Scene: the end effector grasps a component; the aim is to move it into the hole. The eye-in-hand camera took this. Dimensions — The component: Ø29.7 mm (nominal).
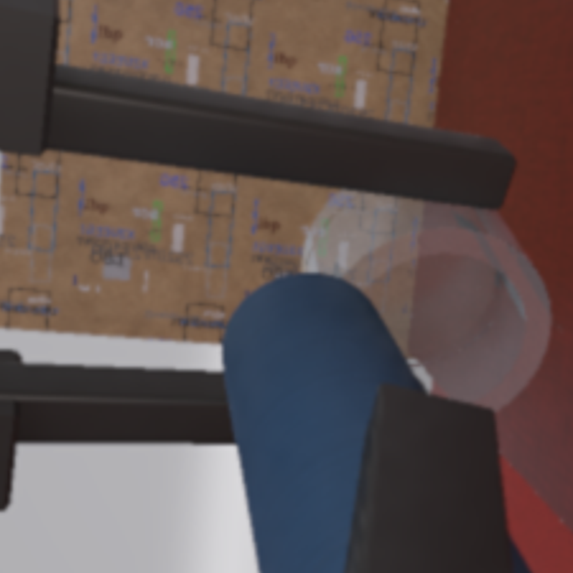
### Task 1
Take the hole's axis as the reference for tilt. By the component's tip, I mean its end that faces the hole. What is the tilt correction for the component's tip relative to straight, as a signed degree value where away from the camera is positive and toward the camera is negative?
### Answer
-6°
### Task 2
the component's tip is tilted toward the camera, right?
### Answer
no
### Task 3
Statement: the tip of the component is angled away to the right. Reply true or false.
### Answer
false
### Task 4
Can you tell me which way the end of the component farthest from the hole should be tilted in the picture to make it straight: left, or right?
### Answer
Left
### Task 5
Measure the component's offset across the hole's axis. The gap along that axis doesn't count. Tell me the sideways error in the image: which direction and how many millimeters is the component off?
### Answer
Left, 23.9 mm
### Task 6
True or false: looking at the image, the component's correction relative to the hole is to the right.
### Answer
True
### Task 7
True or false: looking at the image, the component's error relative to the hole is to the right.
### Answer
False
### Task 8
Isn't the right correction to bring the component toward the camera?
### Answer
No
